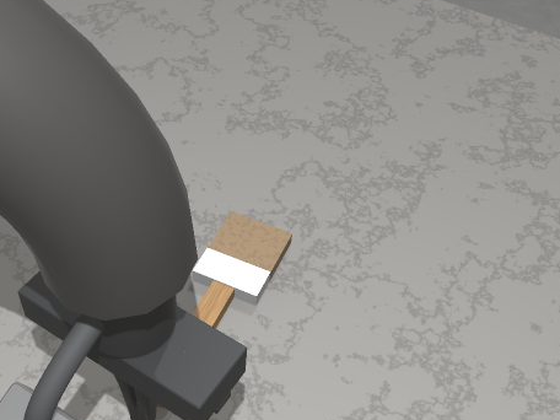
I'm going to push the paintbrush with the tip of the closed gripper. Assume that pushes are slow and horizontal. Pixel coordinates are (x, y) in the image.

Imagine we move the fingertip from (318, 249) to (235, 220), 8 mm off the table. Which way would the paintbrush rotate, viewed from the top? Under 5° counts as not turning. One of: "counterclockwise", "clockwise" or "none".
counterclockwise
